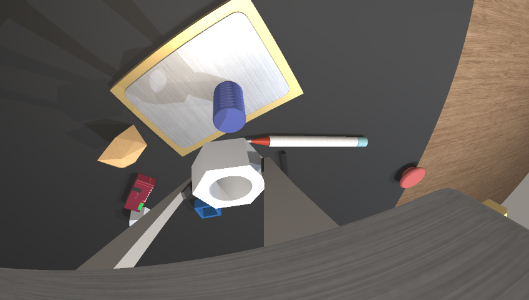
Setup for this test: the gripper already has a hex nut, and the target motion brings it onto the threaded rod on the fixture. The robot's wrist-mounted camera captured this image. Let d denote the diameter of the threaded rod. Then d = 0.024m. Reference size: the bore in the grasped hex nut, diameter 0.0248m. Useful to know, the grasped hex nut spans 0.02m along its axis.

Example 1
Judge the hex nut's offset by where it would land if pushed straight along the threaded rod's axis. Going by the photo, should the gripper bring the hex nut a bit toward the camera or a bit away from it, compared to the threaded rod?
A bit toward the camera, 4 mm.

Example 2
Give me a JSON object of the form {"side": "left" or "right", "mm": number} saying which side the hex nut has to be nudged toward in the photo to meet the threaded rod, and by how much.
{"side": "right", "mm": 3}

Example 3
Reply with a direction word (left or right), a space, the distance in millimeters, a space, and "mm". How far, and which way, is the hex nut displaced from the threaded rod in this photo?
left 3 mm

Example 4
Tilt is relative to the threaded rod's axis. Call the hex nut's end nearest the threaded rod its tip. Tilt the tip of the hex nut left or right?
Right

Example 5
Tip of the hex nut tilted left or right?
Left
